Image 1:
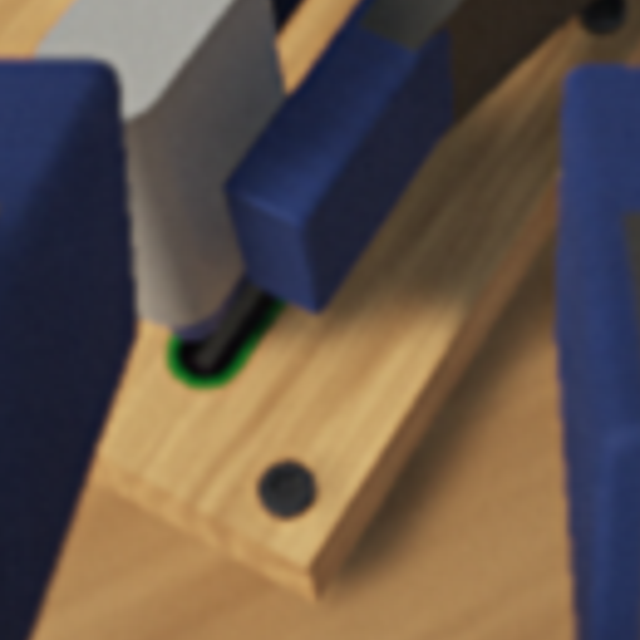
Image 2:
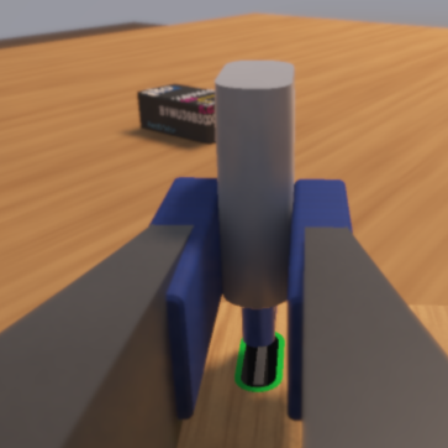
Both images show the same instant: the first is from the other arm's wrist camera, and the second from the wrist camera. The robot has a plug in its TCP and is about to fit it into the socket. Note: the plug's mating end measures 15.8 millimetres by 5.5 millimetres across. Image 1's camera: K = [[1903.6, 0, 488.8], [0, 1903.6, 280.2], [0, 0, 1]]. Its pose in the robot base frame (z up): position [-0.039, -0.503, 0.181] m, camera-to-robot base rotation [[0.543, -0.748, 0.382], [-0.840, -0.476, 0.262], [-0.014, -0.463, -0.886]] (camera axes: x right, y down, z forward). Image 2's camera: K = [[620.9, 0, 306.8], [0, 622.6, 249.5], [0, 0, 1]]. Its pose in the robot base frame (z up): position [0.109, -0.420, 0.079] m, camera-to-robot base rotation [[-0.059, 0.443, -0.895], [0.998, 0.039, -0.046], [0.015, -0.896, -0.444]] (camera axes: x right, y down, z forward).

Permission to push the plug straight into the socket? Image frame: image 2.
Yes. It's lined up and straight, so guide it straight in.
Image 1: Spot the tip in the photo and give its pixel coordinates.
[223, 273]
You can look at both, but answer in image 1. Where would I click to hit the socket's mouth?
[235, 310]
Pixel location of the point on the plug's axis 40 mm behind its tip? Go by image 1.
[150, 32]
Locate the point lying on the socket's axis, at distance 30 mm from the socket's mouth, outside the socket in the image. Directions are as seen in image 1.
[189, 154]
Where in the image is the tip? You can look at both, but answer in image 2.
[260, 321]
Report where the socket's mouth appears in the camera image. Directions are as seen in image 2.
[260, 358]
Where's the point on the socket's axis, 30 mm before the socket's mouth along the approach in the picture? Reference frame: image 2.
[257, 205]
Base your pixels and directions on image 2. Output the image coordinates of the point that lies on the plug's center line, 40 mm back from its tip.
[257, 92]
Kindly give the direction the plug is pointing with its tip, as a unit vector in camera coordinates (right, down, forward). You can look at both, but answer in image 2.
[-0.02, 0.90, 0.44]
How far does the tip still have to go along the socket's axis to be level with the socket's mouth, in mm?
8 mm
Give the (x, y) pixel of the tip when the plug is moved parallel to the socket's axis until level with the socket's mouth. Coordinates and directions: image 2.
[261, 358]
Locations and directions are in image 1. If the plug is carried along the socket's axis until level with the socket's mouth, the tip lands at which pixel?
[234, 310]
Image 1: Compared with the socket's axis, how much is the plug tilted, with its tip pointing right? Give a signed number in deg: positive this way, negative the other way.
0
